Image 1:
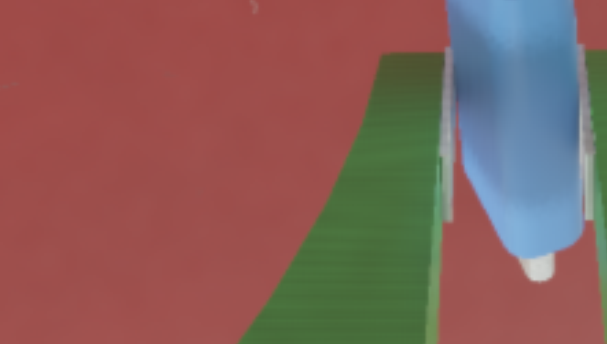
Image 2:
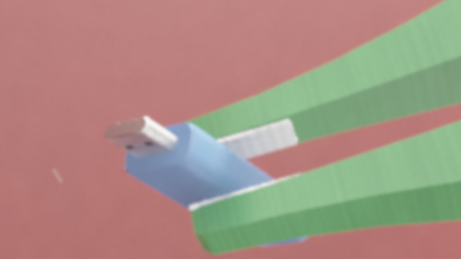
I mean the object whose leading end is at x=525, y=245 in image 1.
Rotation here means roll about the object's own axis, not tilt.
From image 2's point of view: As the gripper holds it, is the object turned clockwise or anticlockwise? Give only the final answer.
Clockwise

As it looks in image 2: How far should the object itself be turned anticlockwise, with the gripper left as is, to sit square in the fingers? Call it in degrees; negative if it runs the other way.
23

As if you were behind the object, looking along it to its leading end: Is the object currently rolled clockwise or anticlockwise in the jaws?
Anticlockwise

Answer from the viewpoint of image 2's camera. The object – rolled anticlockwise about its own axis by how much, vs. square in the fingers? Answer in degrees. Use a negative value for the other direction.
-23
